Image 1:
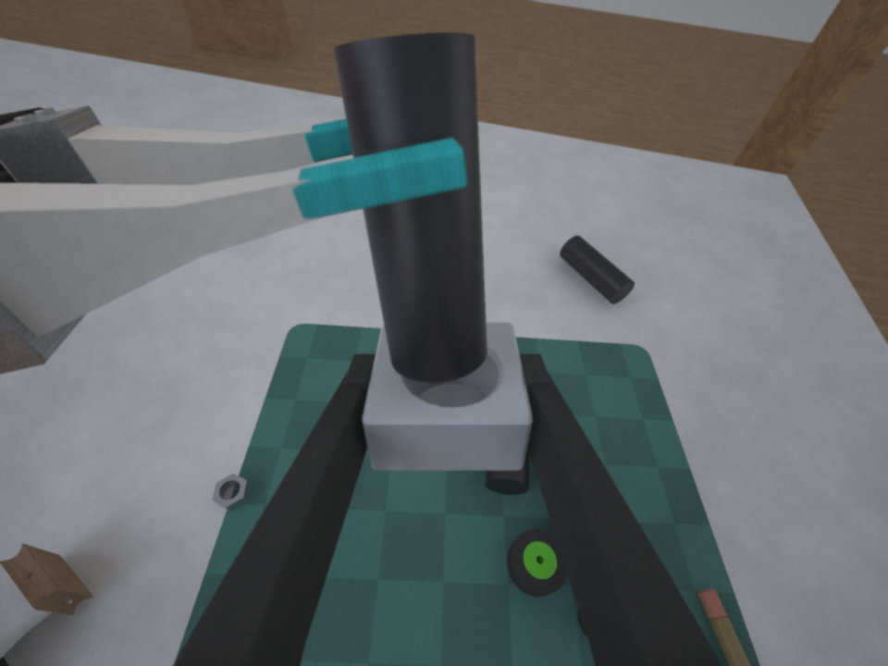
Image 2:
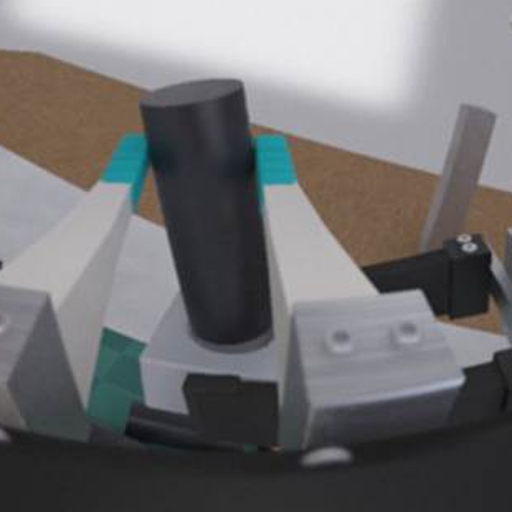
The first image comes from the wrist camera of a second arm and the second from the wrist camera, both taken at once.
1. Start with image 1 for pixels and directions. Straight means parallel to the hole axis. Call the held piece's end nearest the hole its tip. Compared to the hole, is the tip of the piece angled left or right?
Right.
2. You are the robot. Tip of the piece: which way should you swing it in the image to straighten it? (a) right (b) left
b
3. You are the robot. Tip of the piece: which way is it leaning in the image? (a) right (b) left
a
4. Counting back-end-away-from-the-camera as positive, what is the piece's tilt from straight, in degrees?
8 degrees
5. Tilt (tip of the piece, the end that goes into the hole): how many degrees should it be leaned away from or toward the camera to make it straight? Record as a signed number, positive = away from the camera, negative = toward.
8°
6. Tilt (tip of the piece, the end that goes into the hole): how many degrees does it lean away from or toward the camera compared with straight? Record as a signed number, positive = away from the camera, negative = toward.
-8°
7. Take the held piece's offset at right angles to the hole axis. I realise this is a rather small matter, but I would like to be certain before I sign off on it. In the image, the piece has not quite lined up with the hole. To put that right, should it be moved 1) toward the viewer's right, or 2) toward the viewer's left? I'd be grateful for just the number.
1
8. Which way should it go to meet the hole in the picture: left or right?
Right
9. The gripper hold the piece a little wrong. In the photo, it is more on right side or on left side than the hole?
Left side
